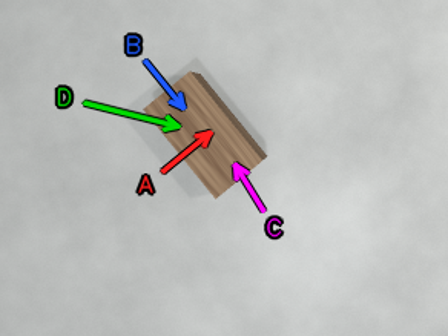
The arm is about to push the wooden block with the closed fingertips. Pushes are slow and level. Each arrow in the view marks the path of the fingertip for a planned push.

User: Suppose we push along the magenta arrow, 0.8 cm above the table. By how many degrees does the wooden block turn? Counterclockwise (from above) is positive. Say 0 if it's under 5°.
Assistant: 0
